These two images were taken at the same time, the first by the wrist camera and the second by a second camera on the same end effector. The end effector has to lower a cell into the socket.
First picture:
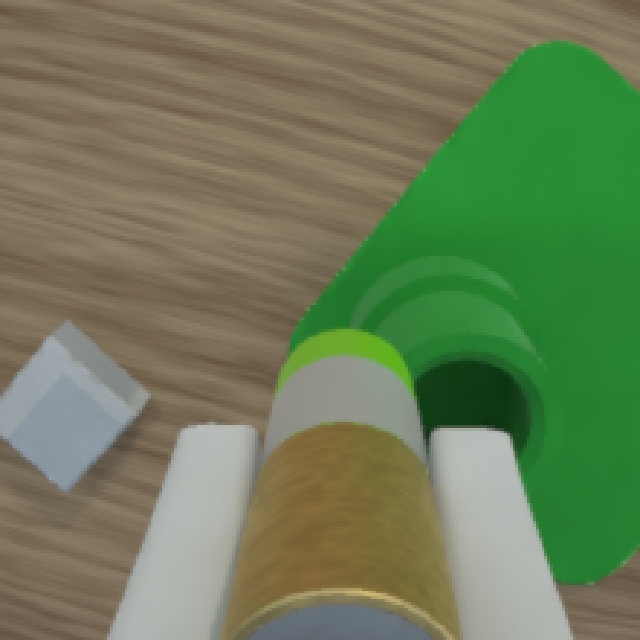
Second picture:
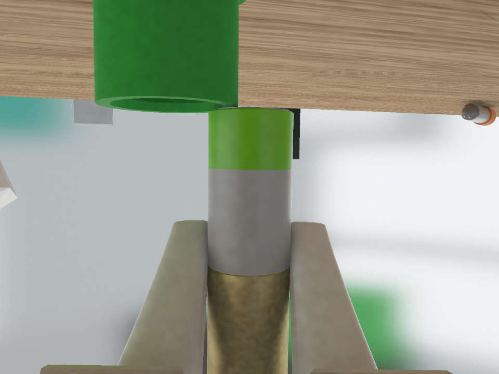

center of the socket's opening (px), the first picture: (465, 430)
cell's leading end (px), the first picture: (345, 393)
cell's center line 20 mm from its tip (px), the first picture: (343, 473)
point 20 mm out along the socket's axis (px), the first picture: (491, 518)
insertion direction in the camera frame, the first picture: [0.01, -0.30, 0.95]
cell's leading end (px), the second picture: (251, 111)
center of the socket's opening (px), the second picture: (168, 106)
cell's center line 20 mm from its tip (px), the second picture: (249, 228)
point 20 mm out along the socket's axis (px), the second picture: (169, 231)
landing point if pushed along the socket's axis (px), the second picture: (251, 109)
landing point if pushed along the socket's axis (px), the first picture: (345, 392)

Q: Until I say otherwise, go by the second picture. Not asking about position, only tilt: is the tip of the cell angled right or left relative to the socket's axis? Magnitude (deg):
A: 0°

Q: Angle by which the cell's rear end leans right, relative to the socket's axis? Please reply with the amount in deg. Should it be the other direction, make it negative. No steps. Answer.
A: 0

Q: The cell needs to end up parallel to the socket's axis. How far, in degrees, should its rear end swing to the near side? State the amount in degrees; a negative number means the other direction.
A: 1

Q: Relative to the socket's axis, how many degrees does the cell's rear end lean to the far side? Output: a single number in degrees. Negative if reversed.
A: 1

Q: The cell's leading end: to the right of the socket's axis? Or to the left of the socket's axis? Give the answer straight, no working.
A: right

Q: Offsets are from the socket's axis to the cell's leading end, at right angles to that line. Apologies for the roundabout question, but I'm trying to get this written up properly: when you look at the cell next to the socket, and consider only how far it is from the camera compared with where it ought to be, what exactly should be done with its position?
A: Move it closer to the camera

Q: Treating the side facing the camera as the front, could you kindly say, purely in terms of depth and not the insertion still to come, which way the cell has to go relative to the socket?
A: Toward the front

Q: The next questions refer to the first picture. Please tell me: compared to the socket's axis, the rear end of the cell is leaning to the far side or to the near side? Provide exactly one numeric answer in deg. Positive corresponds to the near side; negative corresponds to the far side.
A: 1
